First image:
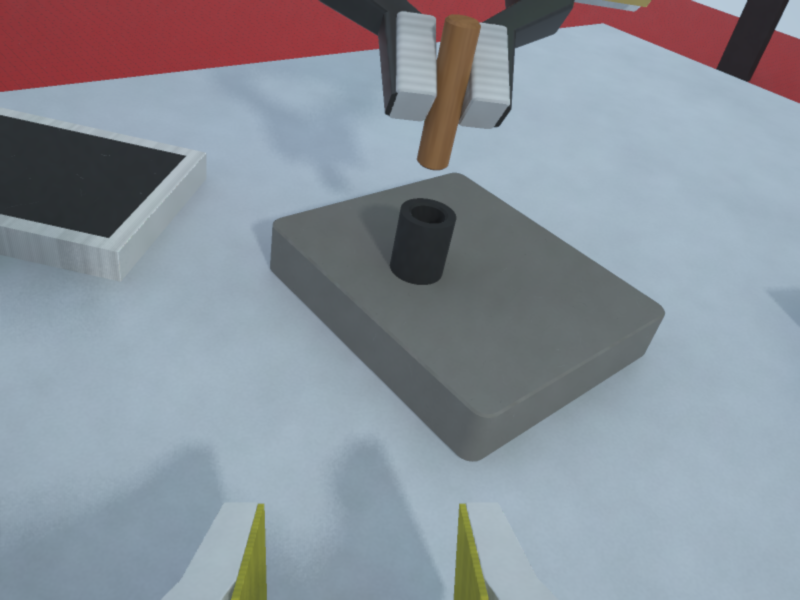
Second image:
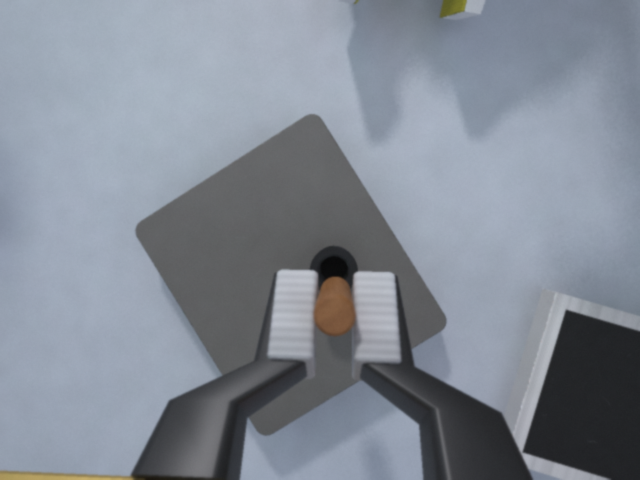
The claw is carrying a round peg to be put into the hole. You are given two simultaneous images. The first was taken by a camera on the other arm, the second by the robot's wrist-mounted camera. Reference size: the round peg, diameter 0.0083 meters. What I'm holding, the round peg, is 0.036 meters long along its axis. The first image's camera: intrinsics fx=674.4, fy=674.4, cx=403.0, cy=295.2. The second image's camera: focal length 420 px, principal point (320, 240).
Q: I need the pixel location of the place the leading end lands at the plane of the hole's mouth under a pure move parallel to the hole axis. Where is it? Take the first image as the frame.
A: (423, 203)
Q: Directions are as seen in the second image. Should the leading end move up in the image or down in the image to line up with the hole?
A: up
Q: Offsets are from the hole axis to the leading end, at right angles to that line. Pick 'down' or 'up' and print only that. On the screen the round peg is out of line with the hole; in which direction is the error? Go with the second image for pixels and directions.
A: down
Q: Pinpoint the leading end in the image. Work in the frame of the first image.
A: (432, 163)
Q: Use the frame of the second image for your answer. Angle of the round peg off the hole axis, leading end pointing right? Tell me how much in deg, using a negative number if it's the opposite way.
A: 0.3
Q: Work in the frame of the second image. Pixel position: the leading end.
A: (335, 291)
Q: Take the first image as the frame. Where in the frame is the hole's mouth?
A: (428, 212)
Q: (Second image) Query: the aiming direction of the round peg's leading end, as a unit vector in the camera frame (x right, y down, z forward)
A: [0.04, -0.01, 1.00]
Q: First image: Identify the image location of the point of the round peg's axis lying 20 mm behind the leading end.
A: (448, 88)
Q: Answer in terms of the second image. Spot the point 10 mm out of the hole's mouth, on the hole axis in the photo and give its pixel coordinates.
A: (333, 273)
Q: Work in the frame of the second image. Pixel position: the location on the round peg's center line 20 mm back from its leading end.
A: (335, 302)
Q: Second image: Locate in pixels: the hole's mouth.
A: (333, 271)
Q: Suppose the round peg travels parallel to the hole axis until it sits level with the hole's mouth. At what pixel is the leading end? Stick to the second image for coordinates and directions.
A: (335, 286)
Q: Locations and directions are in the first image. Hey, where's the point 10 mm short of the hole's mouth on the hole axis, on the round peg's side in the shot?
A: (436, 178)
